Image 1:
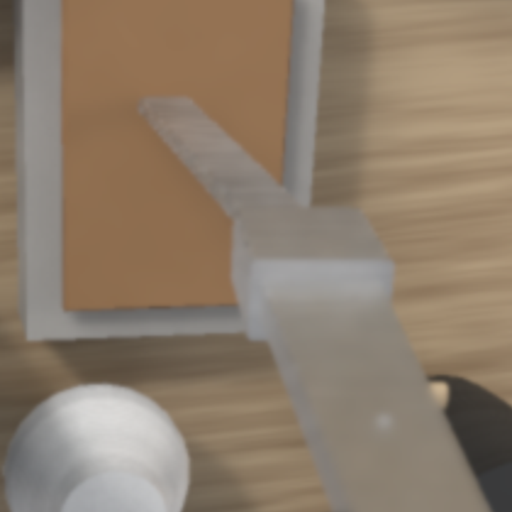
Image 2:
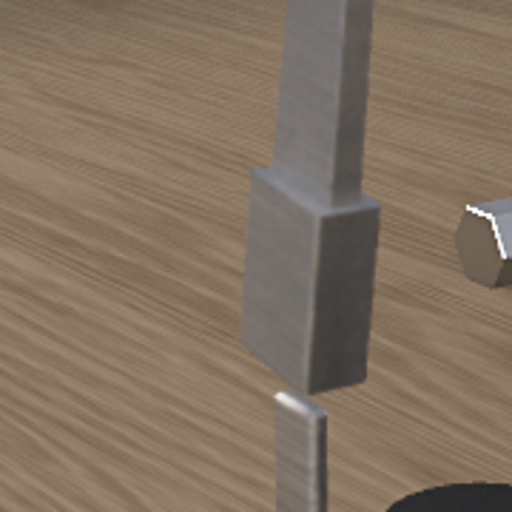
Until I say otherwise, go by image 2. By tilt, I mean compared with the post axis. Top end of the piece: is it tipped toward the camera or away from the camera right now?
toward
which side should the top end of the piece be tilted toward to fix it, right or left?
left
